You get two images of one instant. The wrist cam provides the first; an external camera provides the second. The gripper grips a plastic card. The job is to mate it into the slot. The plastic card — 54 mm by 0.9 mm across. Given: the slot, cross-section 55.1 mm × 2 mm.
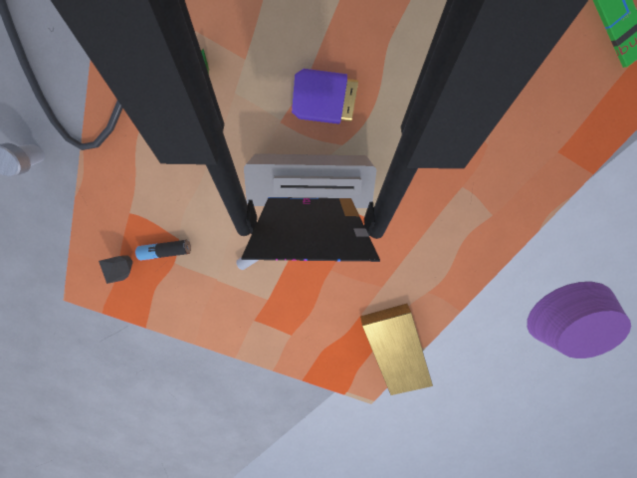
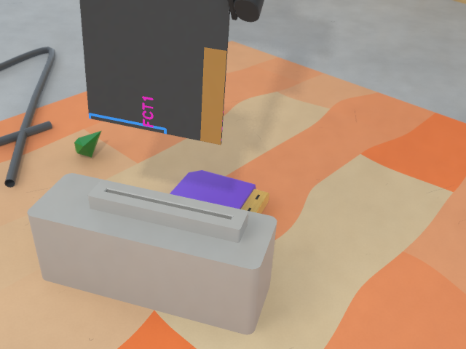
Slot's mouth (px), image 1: [317, 187]
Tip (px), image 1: [309, 198]
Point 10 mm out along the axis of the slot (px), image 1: [317, 191]
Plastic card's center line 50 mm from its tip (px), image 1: [310, 226]
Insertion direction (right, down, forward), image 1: [0.02, -0.48, 0.88]
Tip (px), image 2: [153, 131]
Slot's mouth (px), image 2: [166, 203]
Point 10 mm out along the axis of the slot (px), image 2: [166, 183]
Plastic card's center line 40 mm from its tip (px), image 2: [152, 25]
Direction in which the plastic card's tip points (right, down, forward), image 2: [-0.07, 0.86, 0.51]
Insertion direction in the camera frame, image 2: [-0.04, 0.83, 0.56]
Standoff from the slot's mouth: 31.3 mm
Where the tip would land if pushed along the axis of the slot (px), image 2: [157, 197]
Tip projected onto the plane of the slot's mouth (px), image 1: [310, 183]

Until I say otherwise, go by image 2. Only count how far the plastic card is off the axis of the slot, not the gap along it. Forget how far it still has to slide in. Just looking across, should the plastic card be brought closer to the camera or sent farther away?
closer

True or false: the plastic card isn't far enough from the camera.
False

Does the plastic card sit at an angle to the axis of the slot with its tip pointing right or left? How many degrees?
Left, 2°

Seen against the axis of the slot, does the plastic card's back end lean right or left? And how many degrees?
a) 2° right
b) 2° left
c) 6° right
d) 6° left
a

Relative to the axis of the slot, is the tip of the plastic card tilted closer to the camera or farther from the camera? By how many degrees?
Closer, 3°

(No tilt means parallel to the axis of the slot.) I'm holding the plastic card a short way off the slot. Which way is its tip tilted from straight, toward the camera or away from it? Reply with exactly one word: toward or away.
toward
